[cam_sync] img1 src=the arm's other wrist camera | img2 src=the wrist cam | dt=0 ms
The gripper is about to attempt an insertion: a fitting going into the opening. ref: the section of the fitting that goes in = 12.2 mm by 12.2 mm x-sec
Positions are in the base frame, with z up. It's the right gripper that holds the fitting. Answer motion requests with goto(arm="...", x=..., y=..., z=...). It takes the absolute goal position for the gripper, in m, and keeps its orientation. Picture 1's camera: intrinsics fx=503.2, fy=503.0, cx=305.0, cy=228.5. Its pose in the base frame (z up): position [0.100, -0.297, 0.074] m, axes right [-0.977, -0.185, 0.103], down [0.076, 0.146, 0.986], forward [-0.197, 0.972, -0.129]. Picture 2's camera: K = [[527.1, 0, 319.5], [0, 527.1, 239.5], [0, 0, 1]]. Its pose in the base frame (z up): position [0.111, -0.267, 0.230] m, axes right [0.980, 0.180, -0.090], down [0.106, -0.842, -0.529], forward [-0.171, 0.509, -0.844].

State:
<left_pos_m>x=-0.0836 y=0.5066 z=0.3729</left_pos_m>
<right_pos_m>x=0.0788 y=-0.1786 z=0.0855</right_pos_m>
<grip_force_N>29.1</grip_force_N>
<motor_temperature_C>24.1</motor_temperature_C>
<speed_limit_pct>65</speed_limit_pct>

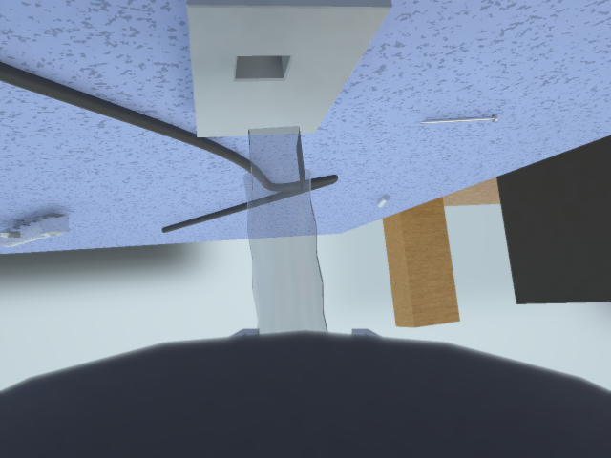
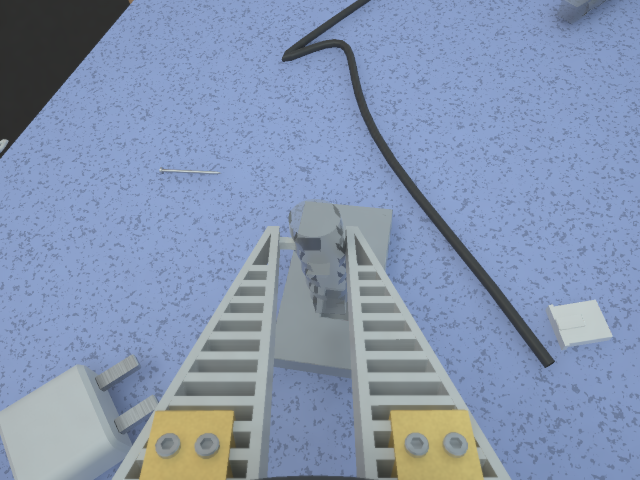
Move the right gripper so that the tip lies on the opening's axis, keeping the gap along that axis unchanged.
goto(arm="right", x=0.0787, y=-0.1701, z=0.0855)

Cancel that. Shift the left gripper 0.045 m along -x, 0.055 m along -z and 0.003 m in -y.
goto(arm="left", x=-0.1286, y=0.5036, z=0.3179)
